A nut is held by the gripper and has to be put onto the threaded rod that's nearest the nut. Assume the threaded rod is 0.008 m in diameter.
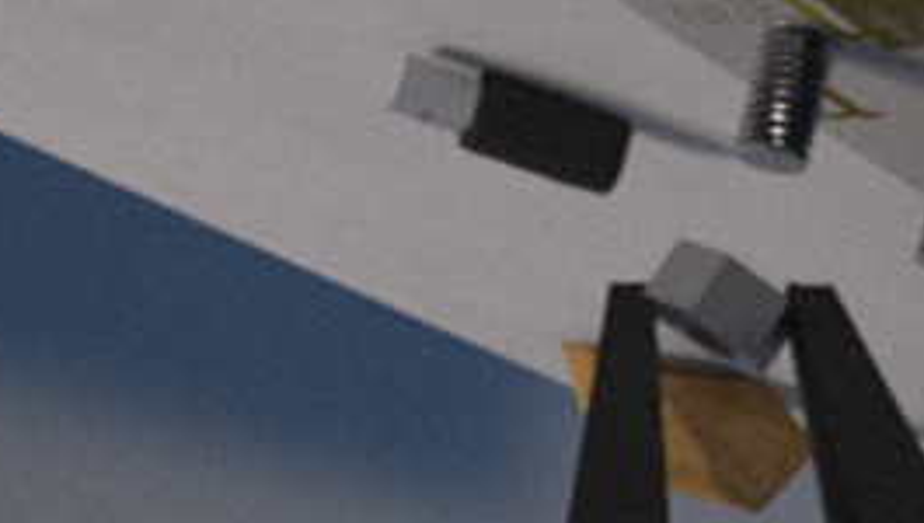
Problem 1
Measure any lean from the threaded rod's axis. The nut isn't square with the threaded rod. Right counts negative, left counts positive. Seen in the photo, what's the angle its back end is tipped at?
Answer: 18°
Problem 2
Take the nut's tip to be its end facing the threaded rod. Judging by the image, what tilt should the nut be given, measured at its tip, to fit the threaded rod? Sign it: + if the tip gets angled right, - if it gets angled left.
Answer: -18°
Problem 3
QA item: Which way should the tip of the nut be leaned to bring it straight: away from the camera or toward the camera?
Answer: The tip should be leaned 2° toward the camera.
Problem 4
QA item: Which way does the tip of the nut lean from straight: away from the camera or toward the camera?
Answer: The tip leans 2° away from the camera.
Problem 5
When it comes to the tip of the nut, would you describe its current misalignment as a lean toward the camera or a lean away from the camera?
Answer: Away
